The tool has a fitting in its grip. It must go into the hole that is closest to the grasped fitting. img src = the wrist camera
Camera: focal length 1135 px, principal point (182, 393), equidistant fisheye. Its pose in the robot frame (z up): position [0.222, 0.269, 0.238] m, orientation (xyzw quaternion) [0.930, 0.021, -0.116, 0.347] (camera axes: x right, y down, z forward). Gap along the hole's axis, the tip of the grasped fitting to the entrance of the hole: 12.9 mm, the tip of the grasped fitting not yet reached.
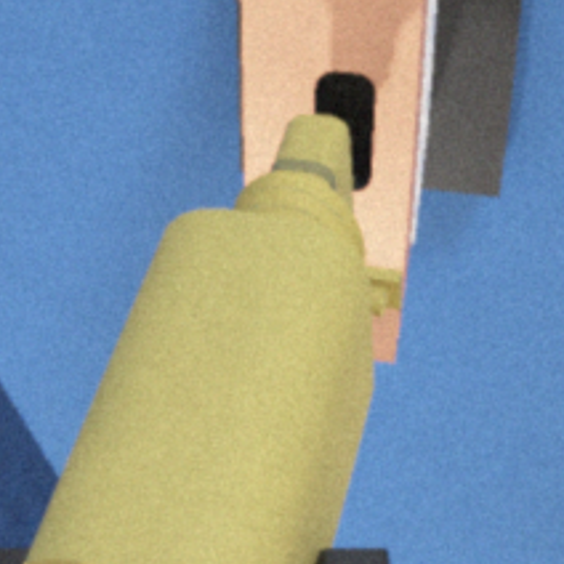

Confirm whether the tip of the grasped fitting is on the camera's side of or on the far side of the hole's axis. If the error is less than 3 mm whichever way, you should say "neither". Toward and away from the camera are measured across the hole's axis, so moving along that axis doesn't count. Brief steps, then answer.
Tip at (322, 166), hole at (343, 133)
Gap along the axis ≈ 12.9 mm
Pushed straight in, it lands at (334, 121)
Its miss has a component of 9.4 px towards the camera
Scale that way ≈ 6.42 px/mm
Offset = 9.4 / 6.42 = 1.5 mm
=> neither

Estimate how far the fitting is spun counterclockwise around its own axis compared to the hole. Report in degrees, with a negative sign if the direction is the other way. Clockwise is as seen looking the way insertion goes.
+3

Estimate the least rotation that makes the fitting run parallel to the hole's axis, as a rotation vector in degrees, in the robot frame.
[-14, 5, 0]

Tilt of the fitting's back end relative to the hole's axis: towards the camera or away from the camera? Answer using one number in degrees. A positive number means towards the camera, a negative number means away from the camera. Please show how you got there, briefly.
If it were straight, the fitting would be seen about 30° from end-on
It's seen about 45° from end-on
Its back end leans 45 - 30 = 15° away from the camera, so its tip points towards the camera
=> -15

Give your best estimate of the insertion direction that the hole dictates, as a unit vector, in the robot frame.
[0.00, 0.00, -1.00]

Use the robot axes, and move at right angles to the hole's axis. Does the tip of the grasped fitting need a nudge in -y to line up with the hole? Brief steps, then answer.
Move right ≈ 1.6 mm, along [0.98, -0.19, 0.00]
Move away from the camera ≈ 1.5 mm, along [-0.19, -0.98, 0.00]
y: 1.6 × -0.19 + 1.5 × -0.98 = -1.8 mm
=> Yes

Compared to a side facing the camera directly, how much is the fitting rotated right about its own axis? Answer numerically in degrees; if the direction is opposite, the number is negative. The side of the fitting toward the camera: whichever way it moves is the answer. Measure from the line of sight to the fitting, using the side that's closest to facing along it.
-17

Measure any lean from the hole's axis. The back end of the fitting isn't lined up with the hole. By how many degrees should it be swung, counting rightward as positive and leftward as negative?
+2°

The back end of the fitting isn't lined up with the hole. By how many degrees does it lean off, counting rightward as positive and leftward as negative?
-2°

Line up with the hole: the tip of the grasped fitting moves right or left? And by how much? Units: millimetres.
Right, 1.6 mm

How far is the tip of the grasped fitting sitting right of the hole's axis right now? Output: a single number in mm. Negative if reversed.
-1.6

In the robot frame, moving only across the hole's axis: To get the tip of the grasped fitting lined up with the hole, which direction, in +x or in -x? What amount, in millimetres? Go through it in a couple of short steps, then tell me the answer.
Move right ≈ 1.6 mm, along [0.98, -0.19, 0.00]
Move away from the camera ≈ 1.5 mm, along [-0.19, -0.98, 0.00]
x: 1.6 × 0.98 + 1.5 × -0.19 = 1.3 mm
=> +x, 1.3 mm

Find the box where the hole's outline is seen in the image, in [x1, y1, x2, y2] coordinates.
[312, 71, 376, 191]

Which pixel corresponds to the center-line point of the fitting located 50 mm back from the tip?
(211, 502)

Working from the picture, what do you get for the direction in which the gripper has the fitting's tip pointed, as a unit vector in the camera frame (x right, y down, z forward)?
[0.30, -0.80, 0.53]

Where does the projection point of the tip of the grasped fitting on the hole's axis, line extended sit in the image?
(332, 178)
